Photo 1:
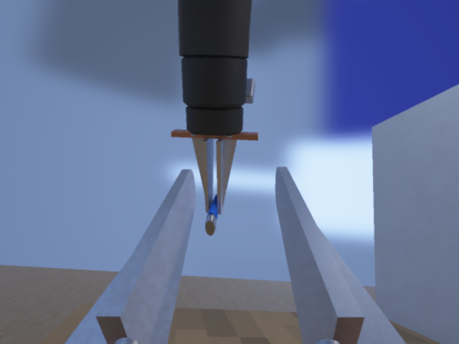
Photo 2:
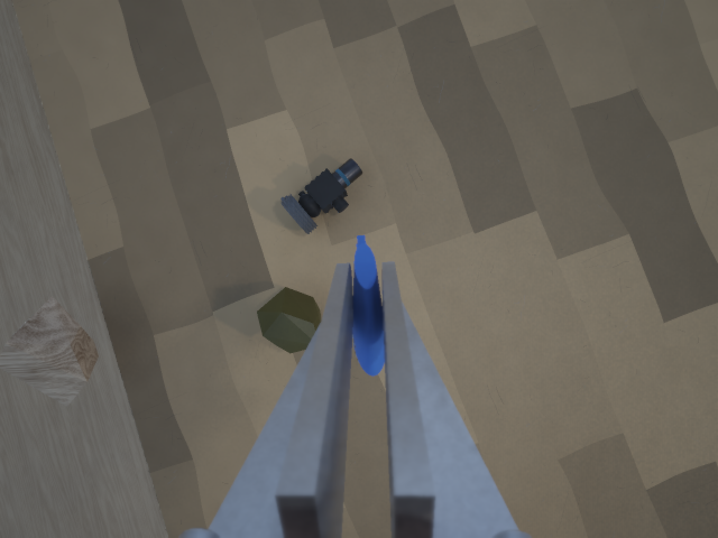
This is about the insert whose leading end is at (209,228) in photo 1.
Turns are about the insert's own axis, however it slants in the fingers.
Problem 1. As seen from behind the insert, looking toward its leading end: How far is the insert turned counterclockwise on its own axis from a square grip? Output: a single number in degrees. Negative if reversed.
4.7
